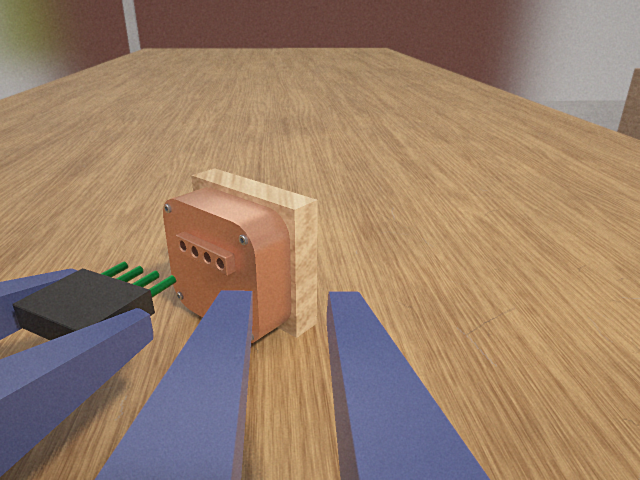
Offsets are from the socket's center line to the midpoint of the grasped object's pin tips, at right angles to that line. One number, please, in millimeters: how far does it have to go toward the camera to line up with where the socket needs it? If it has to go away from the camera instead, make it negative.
-4.1 mm
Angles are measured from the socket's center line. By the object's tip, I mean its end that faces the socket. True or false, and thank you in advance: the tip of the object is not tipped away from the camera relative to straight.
False
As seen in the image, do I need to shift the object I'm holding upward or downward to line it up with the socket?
downward
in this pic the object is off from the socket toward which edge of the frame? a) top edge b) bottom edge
a
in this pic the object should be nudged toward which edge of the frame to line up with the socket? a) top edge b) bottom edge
b
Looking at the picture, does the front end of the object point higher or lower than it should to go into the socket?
higher
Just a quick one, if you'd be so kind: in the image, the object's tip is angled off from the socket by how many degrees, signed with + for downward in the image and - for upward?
-6.2°
